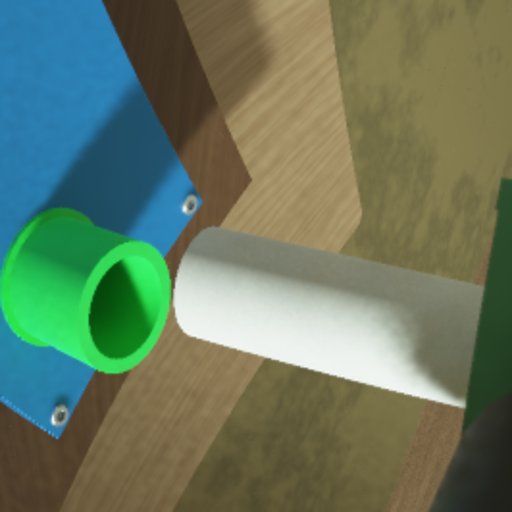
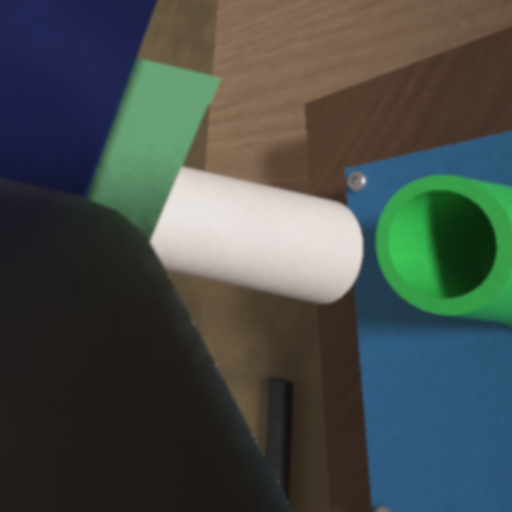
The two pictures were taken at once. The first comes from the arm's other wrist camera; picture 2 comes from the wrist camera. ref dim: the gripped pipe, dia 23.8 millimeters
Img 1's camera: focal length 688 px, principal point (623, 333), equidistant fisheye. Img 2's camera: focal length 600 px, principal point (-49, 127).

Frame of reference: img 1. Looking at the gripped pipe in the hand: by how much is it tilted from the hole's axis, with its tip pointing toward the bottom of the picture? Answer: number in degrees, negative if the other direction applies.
4
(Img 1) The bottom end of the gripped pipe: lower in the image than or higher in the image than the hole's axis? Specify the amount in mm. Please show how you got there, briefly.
Tip at (205, 281), hole at (126, 308)
Gap along the axis ≈ 20.1 mm
Pushed straight in, it lands at (144, 260)
Its miss has a component of 51.1 px toward the top of the picture
Scale that way ≈ 4.44 px/mm
Offset = 51.1 / 4.44 = 11.5 mm
Final answer: higher, 11.5 mm
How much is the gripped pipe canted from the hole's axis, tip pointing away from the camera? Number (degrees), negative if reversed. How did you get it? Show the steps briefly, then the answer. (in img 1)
If it were straight, the gripped pipe would be seen about 52° from end-on
It's seen about 59° from end-on
Its tail end leans 59 - 52 = 7° further from the camera, so its tip points nearer to the camera
Final answer: -7
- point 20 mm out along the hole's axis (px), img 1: (186, 332)
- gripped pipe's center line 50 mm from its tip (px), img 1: (418, 334)
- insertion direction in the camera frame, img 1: [-0.96, -0.27, 0.07]
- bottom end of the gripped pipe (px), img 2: (322, 251)
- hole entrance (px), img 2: (438, 243)
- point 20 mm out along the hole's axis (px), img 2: (363, 230)
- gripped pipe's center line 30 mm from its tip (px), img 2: (199, 223)
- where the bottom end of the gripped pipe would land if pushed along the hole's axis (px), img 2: (394, 262)
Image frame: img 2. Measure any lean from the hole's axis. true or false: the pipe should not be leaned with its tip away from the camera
false
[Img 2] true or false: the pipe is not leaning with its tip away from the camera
true
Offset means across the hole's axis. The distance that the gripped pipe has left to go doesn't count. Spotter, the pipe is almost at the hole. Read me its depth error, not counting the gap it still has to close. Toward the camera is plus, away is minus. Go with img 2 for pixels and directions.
-9.9 mm
